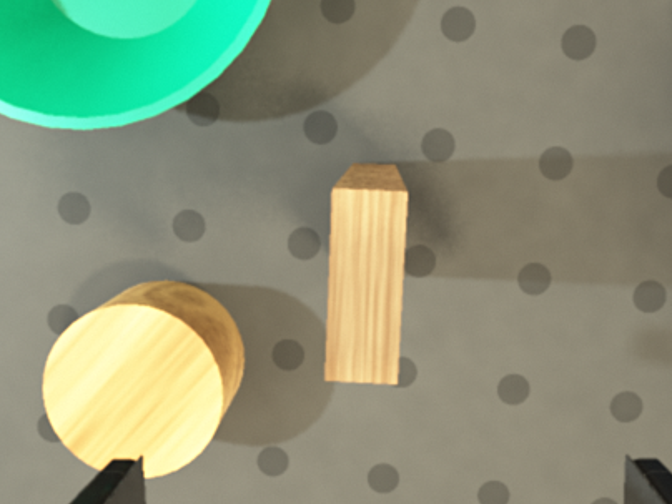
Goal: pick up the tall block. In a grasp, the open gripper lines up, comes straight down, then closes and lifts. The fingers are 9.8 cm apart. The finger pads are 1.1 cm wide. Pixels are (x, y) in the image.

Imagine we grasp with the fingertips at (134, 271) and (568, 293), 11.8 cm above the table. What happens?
It's held firmly, and lifts cleanly.
